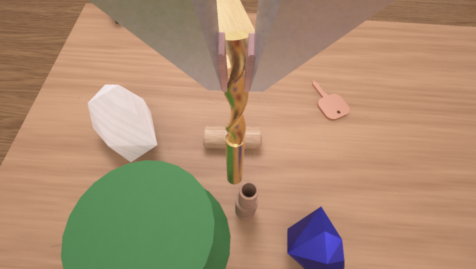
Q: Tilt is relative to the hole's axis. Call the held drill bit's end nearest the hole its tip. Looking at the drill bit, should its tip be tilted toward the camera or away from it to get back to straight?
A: away

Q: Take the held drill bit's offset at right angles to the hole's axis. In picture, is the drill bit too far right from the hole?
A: No

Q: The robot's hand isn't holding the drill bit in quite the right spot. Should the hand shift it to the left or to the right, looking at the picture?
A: It should shift it to the right.
